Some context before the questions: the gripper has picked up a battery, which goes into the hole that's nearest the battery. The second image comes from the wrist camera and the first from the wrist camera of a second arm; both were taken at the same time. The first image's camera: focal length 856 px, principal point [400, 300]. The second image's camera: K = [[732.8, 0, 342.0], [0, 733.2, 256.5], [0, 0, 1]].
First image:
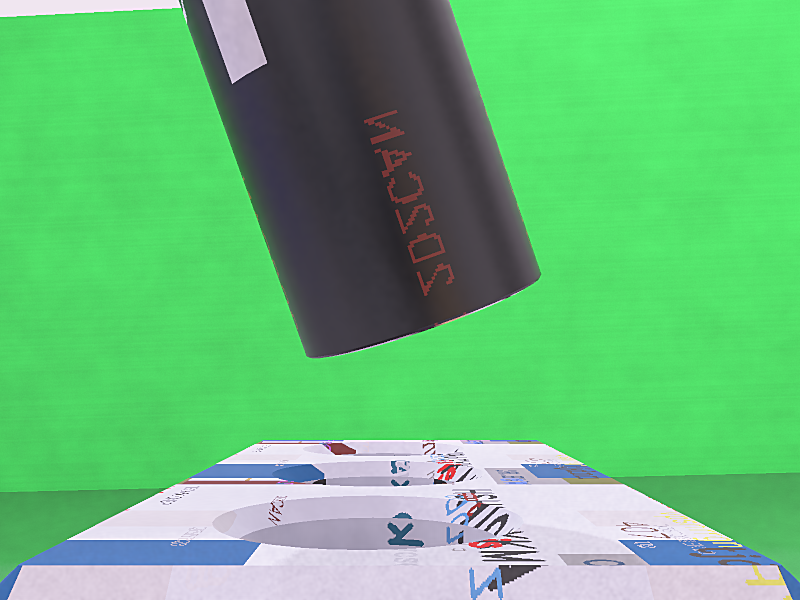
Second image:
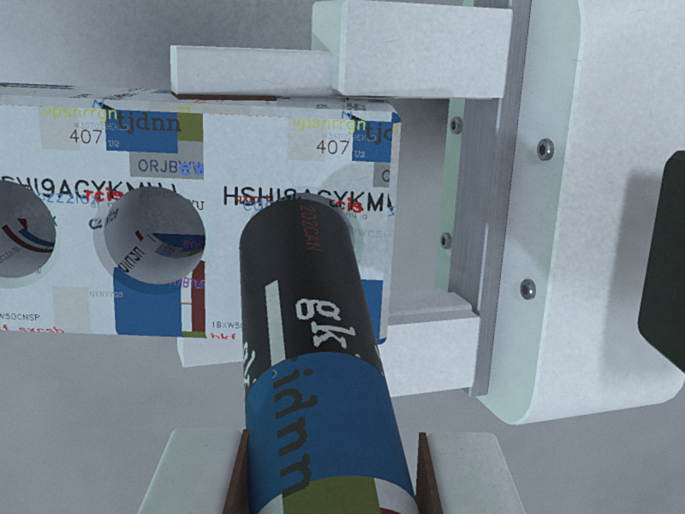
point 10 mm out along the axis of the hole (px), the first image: [369, 396]
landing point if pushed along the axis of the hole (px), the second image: [300, 223]
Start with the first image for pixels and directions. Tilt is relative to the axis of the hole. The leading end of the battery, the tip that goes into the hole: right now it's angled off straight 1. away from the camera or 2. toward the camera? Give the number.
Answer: 1
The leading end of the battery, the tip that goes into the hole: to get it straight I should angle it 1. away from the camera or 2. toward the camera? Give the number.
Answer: 2
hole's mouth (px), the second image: [303, 244]
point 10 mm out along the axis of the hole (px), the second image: [301, 258]
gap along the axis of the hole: 0.017 m
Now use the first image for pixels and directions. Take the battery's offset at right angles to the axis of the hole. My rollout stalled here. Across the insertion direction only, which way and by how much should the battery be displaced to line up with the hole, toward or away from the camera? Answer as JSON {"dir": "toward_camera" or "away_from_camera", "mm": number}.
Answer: {"dir": "toward_camera", "mm": 1}
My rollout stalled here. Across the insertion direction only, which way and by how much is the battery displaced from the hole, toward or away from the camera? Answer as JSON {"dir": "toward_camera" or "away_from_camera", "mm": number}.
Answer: {"dir": "away_from_camera", "mm": 1}
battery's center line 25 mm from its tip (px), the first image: [326, 35]
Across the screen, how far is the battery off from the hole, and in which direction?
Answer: 5 mm to the right
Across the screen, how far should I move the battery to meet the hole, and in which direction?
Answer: 5 mm to the left
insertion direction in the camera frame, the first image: [0.00, 1.00, -0.08]
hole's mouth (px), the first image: [368, 517]
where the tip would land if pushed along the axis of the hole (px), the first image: [424, 516]
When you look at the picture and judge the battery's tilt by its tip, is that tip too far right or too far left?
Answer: The tip is too far right.
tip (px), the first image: [424, 317]
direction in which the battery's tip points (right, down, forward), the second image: [-0.13, -0.59, 0.79]
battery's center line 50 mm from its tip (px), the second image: [325, 461]
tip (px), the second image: [295, 245]
